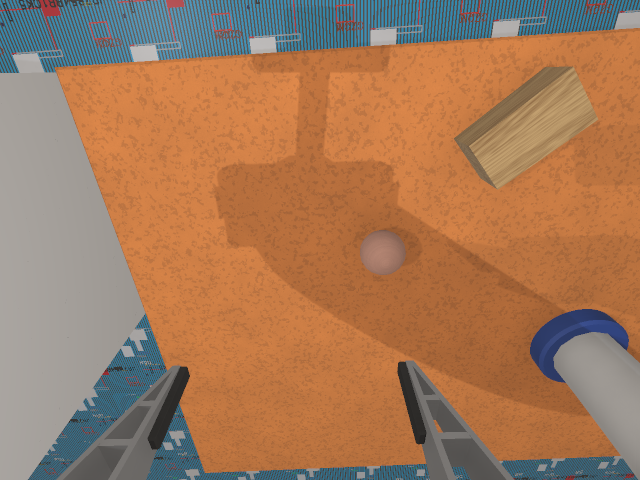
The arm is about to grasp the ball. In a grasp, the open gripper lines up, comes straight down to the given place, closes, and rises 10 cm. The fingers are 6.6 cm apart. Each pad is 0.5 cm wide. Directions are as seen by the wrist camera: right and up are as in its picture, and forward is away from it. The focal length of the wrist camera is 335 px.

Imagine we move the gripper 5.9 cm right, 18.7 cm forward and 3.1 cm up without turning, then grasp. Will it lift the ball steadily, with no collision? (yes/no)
yes
